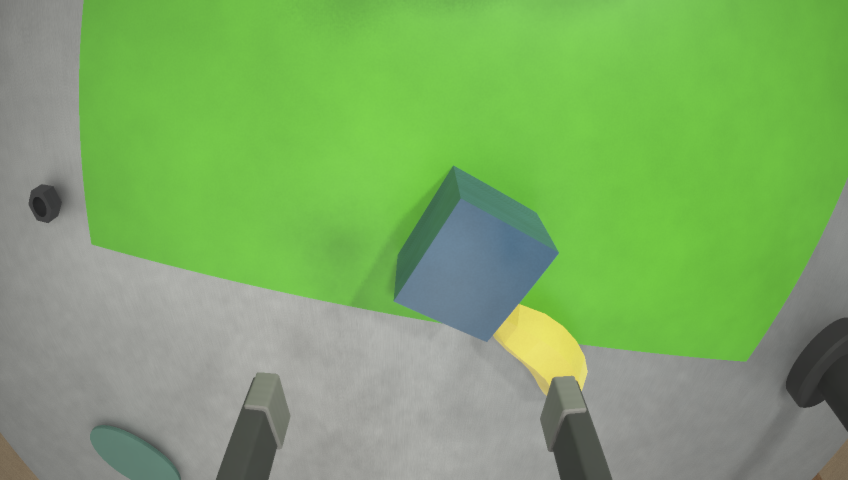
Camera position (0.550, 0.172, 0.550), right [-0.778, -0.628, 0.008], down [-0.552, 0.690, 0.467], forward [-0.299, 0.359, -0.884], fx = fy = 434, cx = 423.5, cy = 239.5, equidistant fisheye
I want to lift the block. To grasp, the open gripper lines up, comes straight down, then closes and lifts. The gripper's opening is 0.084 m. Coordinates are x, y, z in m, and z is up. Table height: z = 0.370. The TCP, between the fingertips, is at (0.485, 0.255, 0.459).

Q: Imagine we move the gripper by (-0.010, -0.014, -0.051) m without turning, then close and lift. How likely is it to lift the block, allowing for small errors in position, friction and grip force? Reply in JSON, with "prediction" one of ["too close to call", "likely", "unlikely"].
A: {"prediction": "too close to call"}

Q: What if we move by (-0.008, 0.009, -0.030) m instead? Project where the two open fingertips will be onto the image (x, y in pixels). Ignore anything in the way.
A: (308, 360) and (523, 363)

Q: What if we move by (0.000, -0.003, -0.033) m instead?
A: (309, 327) and (531, 330)

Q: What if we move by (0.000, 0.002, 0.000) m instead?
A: (282, 399) and (540, 402)
